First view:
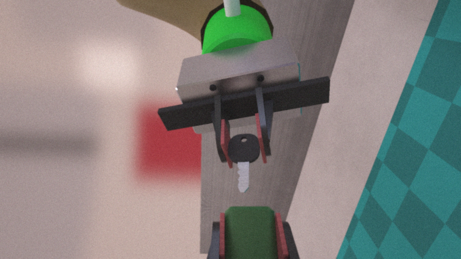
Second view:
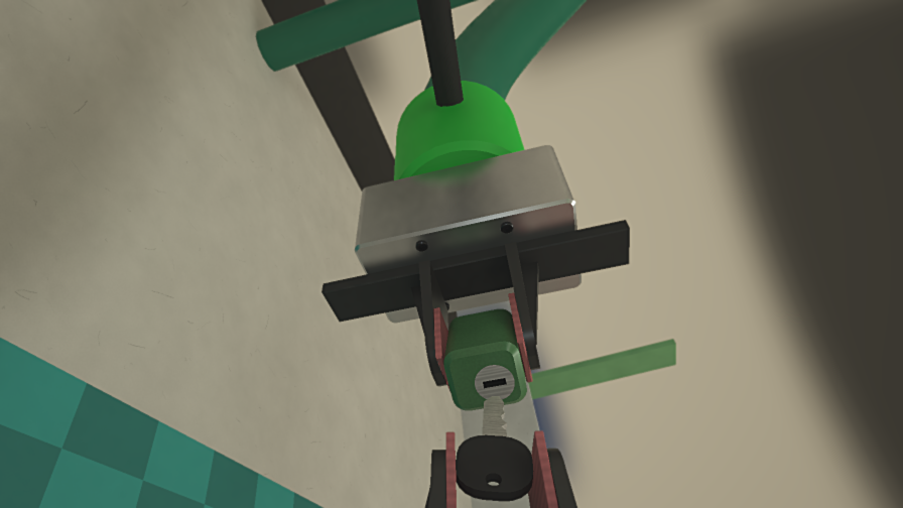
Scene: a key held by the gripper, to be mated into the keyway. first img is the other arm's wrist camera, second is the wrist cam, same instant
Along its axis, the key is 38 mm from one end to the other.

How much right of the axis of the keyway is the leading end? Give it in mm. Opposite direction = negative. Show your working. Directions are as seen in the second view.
Leading end at x=495, y=398, keyway at x=494, y=383
Gap along the axis ≈ 9.7 mm
Pushed straight in, it lands at x=495, y=382
Its miss has a component of 0.4 px right
Scale that way ≈ 3.09 px/mm
Offset = 0.4 / 3.09 = 0.1 mm
Final answer: +0.1

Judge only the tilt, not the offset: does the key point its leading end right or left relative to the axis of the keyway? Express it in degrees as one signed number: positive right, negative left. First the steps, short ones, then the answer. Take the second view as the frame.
Leading end at x=495, y=398
30 mm back along its center line: x=493, y=471
If it were straight, that would be at x=498, y=461
The difference has a component of 5.6 px left
At about 4.0 px/mm, that's 5.6 / 4.0 = 1.4 mm
Its tail end leans asin(1.4 / 30) = 3° that way, so its leading end points right
Final answer: +3

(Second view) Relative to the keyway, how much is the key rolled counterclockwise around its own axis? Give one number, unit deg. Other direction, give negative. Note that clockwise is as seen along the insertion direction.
-13

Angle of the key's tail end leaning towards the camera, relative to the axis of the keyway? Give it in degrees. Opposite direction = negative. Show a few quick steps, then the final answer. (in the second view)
If it were straight, the key would be seen about 31° from end-on
It's seen about 36° from end-on
Its tail end leans 36 - 31 = 5° away from the camera, so its leading end points towards the camera
Final answer: -5
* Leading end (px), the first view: x=242, y=192
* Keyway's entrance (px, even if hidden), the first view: x=243, y=210
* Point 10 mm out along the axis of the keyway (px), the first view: x=242, y=192
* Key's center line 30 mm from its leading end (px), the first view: x=243, y=145
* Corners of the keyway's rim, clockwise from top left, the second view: x=482, y=381, x=505, y=377, x=506, y=384, x=483, y=388
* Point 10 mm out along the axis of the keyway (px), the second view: x=495, y=399
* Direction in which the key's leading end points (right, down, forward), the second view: [0.11, -0.37, 0.92]
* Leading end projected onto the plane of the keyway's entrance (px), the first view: x=243, y=210

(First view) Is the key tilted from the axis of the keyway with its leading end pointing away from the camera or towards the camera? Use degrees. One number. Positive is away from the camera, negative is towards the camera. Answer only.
-5
